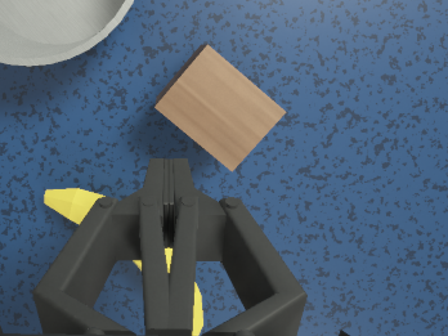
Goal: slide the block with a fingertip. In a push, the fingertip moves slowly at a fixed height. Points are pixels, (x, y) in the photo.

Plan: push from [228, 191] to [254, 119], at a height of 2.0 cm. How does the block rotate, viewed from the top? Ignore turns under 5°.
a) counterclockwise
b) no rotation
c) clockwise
a
